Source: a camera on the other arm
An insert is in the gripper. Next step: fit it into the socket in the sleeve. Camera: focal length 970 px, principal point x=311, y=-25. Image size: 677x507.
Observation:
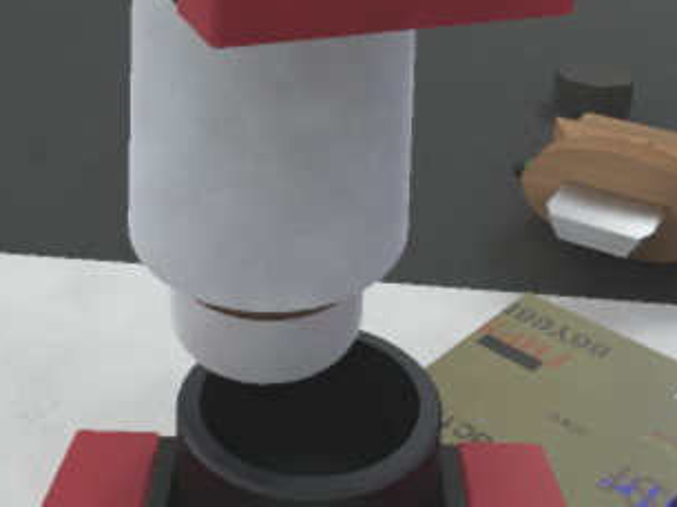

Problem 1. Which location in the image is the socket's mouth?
x=309, y=396
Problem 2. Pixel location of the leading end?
x=266, y=314
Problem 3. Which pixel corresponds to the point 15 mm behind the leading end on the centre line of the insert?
x=270, y=167
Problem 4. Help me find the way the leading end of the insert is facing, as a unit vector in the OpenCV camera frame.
[-0.04, 0.93, 0.37]
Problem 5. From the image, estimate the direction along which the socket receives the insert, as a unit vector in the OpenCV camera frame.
[-0.02, 0.97, 0.23]
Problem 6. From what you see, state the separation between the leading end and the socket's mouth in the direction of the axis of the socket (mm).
6.0 mm
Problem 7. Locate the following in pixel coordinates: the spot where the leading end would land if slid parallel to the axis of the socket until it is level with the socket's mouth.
x=265, y=375
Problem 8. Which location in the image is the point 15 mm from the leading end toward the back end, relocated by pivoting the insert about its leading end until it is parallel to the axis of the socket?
x=268, y=154
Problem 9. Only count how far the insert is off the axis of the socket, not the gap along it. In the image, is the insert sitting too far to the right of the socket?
No
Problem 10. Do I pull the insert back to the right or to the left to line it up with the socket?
right
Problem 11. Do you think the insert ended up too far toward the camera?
No
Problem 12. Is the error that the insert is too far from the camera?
Yes
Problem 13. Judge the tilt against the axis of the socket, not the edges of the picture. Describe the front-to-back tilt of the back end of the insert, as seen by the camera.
Leaning toward the camera
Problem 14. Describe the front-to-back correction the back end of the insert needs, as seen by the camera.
Leaning away from the camera
